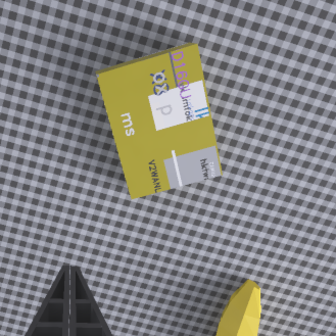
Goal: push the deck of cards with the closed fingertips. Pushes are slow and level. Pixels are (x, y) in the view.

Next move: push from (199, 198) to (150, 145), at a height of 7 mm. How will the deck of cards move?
It slides, and turns clockwise by about 15° (seen from above).
